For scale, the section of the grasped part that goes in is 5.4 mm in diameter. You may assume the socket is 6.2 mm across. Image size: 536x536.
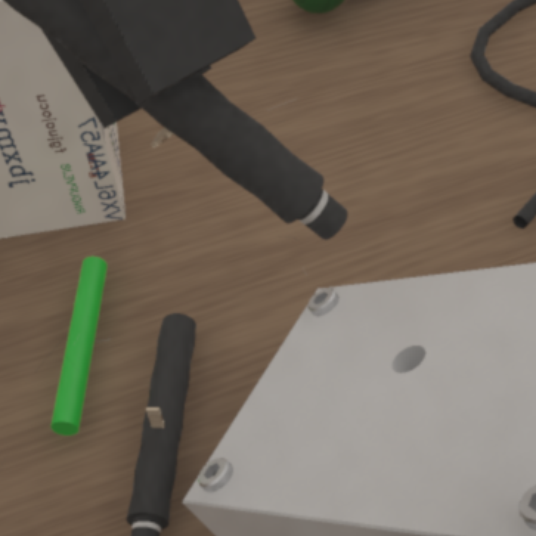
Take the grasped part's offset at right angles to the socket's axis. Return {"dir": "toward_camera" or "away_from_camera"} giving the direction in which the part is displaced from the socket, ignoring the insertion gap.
{"dir": "toward_camera"}
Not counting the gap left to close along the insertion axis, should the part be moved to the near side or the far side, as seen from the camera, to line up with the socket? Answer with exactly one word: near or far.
far
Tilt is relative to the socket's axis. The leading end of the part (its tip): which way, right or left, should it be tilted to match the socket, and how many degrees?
Left, 15.6°
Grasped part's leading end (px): (335, 224)
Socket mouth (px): (408, 359)
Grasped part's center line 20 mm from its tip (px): (226, 136)
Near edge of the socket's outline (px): (414, 368)
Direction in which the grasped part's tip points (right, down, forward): [0.73, 0.51, 0.45]
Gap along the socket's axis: 0.0290 m
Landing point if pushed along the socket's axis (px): (427, 362)
